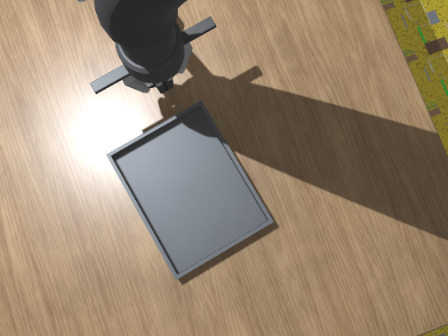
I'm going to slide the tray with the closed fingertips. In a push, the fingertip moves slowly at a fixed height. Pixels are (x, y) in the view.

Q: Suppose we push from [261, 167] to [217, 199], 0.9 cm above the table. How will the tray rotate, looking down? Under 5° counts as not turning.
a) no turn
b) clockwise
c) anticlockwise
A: b
